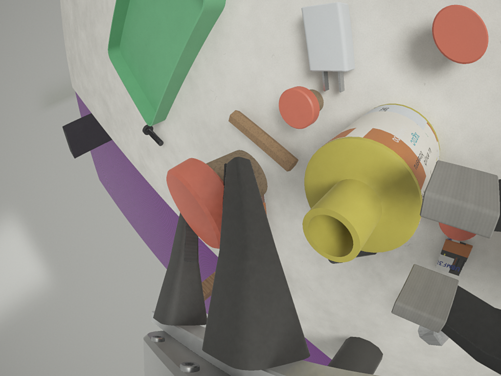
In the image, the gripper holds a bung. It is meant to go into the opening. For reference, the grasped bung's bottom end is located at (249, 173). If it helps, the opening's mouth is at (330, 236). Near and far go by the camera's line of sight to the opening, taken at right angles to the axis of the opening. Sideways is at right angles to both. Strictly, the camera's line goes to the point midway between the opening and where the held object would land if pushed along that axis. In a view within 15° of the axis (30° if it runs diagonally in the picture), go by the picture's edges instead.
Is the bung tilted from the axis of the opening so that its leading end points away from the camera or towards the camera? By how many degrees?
Towards, 7.9°

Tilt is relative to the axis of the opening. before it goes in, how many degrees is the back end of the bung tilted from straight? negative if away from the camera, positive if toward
-7.9°

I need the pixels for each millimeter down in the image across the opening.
2.2

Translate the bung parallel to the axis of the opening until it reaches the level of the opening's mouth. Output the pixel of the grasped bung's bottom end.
(277, 154)
